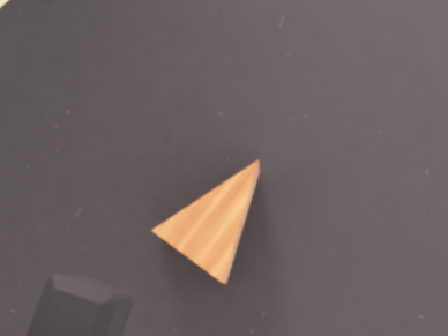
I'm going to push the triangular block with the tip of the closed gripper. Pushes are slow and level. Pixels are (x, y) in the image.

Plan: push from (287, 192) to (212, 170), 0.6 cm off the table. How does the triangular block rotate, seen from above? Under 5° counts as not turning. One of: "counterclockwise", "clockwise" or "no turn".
counterclockwise
